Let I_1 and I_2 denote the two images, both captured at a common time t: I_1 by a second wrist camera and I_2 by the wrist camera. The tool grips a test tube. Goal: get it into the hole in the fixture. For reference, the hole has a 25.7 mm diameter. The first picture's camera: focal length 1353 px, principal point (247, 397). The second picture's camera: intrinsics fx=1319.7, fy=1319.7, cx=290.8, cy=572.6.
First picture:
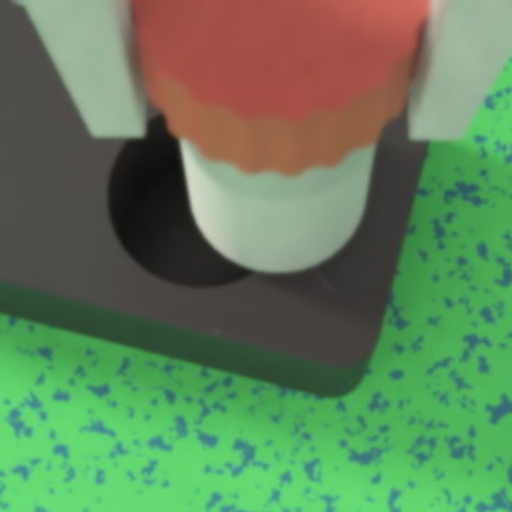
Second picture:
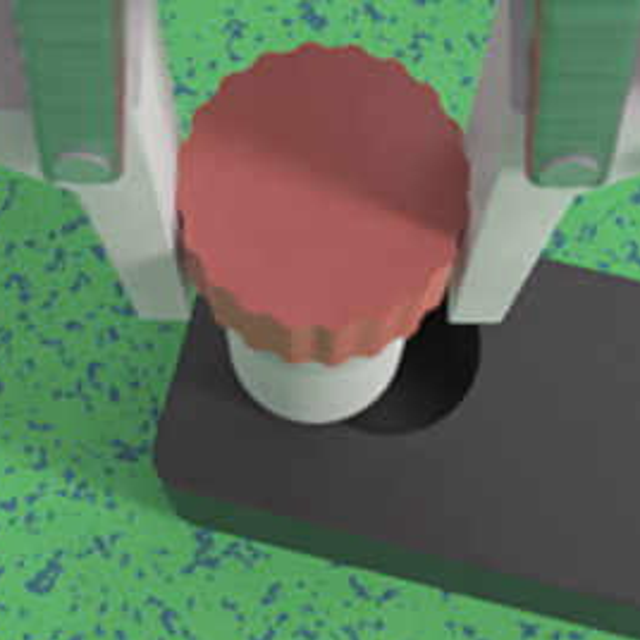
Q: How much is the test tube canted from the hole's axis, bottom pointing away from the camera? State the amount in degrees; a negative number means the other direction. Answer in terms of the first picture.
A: -3

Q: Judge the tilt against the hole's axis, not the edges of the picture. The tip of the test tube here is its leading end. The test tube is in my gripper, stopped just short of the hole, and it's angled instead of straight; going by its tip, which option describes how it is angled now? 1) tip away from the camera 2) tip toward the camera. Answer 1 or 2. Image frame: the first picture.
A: 2

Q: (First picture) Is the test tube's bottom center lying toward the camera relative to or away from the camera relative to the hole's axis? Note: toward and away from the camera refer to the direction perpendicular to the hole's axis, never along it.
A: toward

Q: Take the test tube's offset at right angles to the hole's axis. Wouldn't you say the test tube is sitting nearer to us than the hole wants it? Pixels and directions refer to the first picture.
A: Yes

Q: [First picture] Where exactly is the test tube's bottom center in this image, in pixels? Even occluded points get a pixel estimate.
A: (278, 190)

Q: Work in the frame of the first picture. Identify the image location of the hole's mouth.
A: (202, 194)

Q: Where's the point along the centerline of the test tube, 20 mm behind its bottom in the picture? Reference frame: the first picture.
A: (278, 127)

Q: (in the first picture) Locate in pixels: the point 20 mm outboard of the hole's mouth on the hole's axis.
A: (195, 142)

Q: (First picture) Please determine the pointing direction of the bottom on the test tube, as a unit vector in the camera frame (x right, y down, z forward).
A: [0.02, 0.23, 0.97]

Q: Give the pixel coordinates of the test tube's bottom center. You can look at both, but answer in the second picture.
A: (315, 340)

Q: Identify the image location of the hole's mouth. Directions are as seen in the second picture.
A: (388, 345)

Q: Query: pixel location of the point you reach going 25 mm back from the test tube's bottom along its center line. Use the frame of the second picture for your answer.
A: (318, 280)

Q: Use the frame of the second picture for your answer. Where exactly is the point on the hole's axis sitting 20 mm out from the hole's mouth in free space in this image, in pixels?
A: (398, 290)

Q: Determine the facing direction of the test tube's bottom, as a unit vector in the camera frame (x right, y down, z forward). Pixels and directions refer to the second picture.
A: [0.00, 0.11, 0.99]

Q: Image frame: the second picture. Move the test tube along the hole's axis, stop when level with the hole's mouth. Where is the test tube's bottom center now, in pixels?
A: (314, 345)

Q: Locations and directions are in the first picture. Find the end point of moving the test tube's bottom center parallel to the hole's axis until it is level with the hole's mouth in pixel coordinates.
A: (277, 195)

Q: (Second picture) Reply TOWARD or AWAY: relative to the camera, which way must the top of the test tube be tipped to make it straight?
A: AWAY

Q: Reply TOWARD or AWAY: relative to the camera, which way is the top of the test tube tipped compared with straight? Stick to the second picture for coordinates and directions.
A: TOWARD
